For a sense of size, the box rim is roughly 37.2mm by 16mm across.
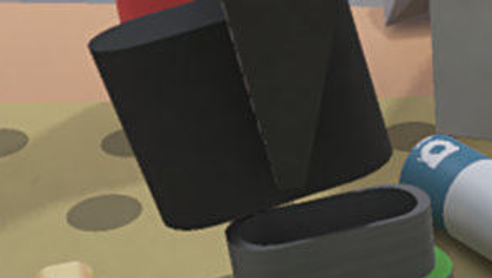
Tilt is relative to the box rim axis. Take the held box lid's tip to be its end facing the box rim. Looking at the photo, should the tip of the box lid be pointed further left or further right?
It should be pointed further left.
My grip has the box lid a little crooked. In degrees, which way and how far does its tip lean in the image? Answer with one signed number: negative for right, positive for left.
-10°
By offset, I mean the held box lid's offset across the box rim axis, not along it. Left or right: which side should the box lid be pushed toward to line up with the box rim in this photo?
right
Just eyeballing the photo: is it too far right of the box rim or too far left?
It's too far left.
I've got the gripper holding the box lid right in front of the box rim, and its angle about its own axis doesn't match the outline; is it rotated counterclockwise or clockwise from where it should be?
It's rotated 8° clockwise from where it should be.
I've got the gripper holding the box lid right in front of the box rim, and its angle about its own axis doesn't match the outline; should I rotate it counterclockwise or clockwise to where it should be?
Rotate it 8° counterclockwise.
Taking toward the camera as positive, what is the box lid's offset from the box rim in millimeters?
-3.3 mm
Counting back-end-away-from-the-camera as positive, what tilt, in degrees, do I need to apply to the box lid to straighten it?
-3 degrees
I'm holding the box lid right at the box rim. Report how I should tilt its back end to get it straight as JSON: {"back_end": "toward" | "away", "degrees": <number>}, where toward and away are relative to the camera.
{"back_end": "toward", "degrees": 3}
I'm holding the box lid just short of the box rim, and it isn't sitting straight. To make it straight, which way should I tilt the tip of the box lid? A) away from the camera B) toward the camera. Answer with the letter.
A
